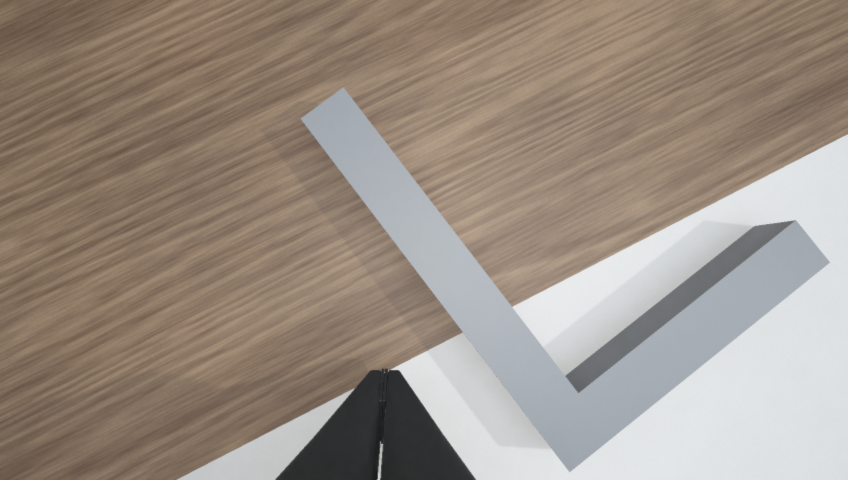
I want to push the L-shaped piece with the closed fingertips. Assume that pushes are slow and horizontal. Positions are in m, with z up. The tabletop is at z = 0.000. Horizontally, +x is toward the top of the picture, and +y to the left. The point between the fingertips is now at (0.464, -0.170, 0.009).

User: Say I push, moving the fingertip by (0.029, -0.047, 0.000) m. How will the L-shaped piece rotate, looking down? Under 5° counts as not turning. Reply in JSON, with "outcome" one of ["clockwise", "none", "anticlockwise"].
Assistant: {"outcome": "none"}
